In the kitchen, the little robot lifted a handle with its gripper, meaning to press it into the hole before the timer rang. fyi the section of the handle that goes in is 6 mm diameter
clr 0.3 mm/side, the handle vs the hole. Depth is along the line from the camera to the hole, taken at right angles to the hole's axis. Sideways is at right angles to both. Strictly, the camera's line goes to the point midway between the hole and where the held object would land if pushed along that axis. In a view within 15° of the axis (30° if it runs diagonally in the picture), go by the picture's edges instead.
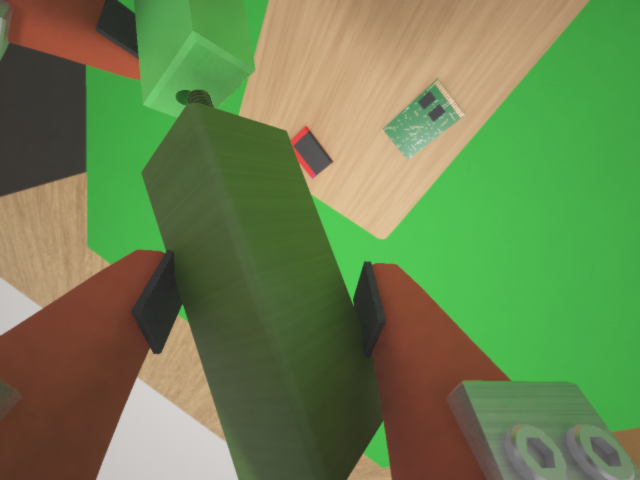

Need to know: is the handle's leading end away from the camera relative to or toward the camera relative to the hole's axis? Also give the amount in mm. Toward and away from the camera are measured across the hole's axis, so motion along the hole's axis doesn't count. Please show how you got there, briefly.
Tip at [198, 97], hole at [188, 98]
Gap along the axis ≈ 5.3 mm
Pushed straight in, it lands at [196, 79]
Its miss has a component of 19.7 px toward the camera
Scale that way ≈ 2.62 px/mm
Offset = 19.7 / 2.62 = 7.5 mm
Answer: Toward, 7.5 mm

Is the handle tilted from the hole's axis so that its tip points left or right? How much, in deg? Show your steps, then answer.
Tip at [198, 97]
50 mm back along its center line: [259, 272]
If it were straight, that would be at [221, 283]
The difference has a component of 38.3 px right
At about 4.36 px/mm, that's 38.3 / 4.36 = 8.8 mm
Its tail end leans asin(8.8 / 50) = 10° that way, so its tip points left
Answer: Left, 10°

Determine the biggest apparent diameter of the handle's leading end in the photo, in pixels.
23 px

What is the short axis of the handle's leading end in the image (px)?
16 px
